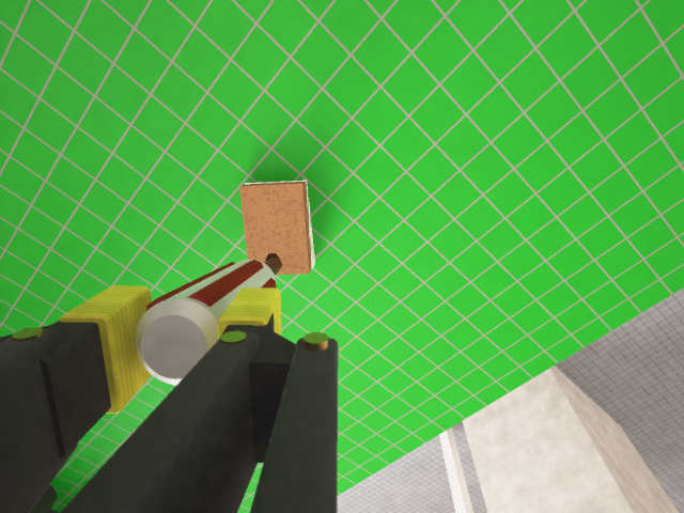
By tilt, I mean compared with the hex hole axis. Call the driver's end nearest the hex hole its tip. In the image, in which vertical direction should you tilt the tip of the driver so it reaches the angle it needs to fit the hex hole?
Up

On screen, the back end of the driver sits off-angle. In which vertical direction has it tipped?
Up

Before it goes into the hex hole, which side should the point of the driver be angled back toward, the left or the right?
It should be angled back toward the right.

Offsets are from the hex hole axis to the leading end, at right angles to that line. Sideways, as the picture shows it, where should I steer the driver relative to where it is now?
Further left
